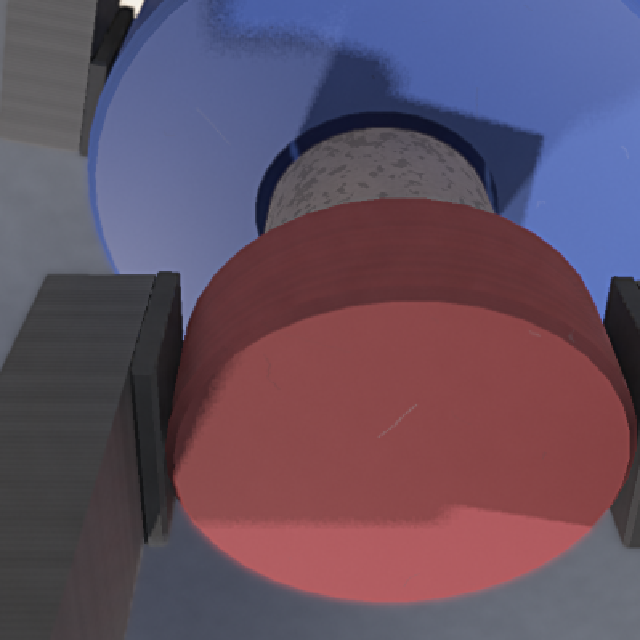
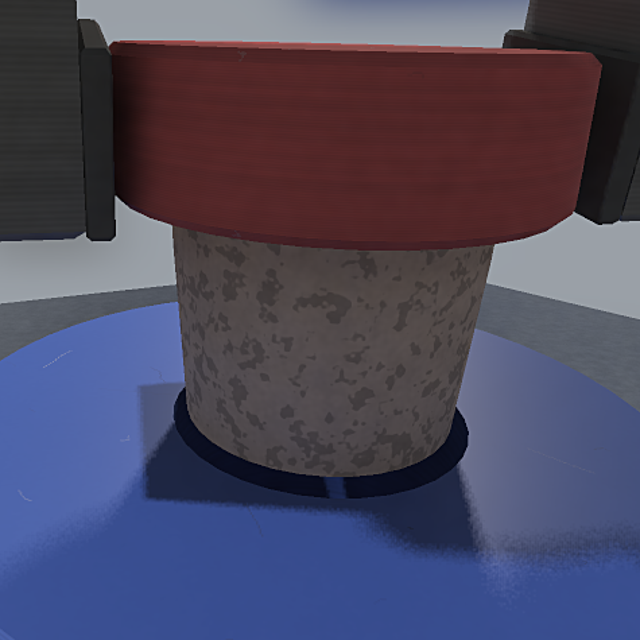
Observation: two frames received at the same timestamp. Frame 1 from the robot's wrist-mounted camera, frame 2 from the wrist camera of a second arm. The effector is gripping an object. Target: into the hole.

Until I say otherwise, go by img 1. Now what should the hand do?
It's lined up and straight, so push it straight in.
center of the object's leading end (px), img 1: (378, 220)
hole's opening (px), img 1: (376, 215)
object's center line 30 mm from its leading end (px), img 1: (394, 393)
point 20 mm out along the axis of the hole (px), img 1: (385, 318)
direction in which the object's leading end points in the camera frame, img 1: [-0.01, -0.49, 0.87]
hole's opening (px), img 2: (317, 411)
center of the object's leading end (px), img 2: (316, 402)
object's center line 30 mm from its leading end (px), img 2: (335, 143)
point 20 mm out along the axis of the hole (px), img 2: (329, 247)
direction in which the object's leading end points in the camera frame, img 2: [-0.02, 0.94, 0.34]
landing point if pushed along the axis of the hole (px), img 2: (315, 411)
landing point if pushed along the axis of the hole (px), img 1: (378, 215)
